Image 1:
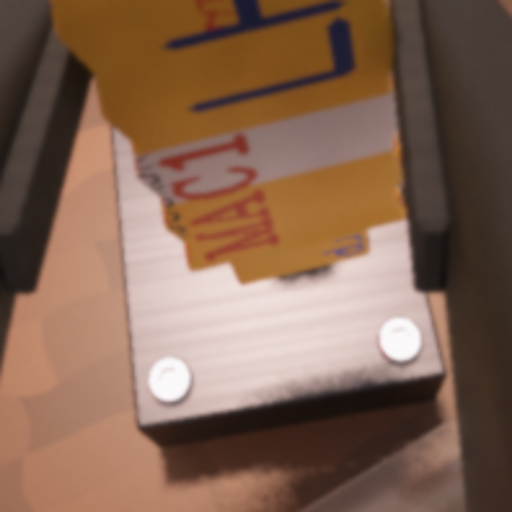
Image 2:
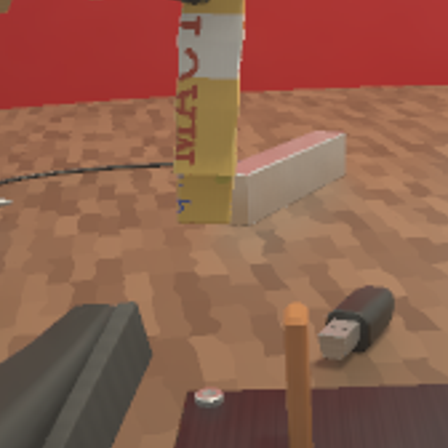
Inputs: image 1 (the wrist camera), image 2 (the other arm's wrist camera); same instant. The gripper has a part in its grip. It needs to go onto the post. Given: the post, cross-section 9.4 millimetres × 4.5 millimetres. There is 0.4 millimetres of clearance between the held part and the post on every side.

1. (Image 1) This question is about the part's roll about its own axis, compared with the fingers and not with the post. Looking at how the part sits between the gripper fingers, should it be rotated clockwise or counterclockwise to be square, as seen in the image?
Clockwise
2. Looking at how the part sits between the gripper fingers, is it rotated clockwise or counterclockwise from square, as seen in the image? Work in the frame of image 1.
Counterclockwise
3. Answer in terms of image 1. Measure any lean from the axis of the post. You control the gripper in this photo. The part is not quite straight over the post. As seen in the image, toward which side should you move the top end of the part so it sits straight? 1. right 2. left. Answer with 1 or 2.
1
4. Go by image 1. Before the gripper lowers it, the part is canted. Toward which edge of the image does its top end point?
Left
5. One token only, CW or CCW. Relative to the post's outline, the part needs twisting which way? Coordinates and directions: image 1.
CW
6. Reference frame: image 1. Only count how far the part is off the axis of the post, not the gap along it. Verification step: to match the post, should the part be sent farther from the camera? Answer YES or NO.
YES
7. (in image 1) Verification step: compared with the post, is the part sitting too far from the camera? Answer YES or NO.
NO
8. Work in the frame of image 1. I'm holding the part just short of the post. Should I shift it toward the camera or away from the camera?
I should shift it away from the camera.
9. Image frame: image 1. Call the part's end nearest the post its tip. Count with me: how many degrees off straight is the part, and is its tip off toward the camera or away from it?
4 degrees, toward the camera.
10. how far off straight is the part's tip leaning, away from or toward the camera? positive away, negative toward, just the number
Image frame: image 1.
-4°
